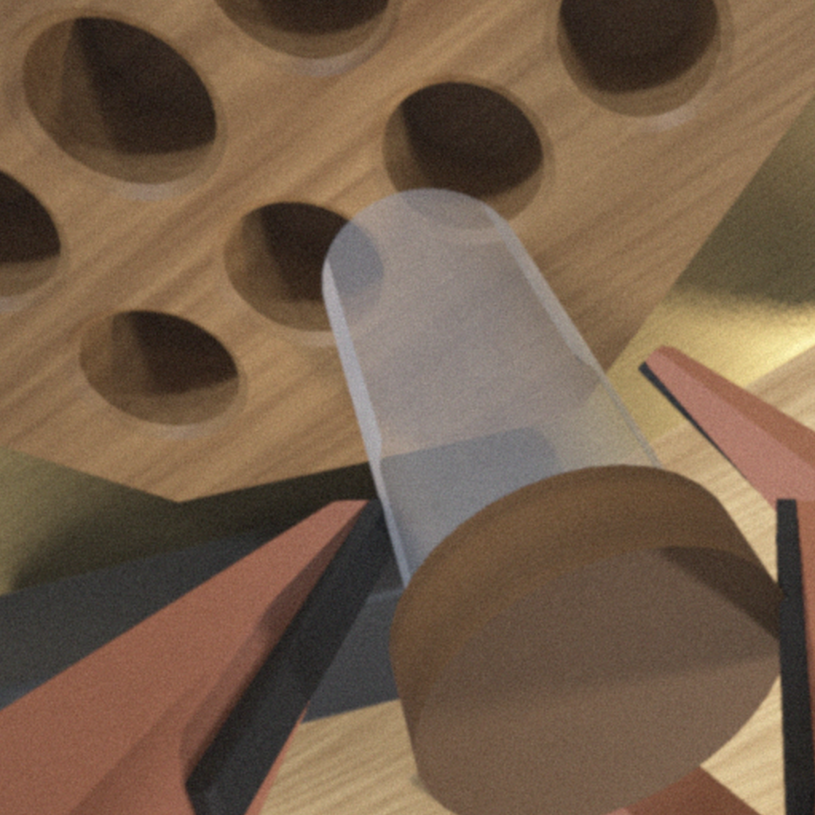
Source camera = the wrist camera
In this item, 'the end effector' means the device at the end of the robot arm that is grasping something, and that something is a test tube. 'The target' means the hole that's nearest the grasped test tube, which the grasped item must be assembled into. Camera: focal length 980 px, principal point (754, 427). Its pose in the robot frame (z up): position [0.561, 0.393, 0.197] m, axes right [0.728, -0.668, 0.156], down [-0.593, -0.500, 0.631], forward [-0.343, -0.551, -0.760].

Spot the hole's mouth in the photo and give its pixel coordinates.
(463, 164)
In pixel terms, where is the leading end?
(427, 279)
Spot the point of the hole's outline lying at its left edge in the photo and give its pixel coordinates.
(380, 143)
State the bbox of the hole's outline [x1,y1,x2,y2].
[380, 86, 544, 234]
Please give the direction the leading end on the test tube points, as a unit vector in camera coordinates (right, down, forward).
[-0.44, -0.56, 0.70]
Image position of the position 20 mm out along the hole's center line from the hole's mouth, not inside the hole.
(454, 219)
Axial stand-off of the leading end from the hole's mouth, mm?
44 mm
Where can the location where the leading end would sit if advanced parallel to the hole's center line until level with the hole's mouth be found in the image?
(453, 142)
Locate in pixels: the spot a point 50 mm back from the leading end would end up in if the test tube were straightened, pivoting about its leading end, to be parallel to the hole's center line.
(375, 554)
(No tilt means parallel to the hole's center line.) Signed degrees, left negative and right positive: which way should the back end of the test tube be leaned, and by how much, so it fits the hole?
-16°
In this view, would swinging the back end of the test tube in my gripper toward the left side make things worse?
No
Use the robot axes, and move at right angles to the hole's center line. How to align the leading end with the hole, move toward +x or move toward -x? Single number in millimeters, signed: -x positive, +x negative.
2
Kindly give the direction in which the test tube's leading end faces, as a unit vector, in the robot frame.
[-0.23, 0.18, -0.96]
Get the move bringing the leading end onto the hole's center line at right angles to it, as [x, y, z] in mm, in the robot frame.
[-1.9, -3.5, 0.0]
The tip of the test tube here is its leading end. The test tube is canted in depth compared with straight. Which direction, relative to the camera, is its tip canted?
Away from the camera
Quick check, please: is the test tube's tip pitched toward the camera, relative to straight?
No
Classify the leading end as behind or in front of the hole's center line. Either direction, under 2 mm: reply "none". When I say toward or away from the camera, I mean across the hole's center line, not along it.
in front
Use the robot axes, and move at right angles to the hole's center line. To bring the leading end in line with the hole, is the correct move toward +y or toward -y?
-y
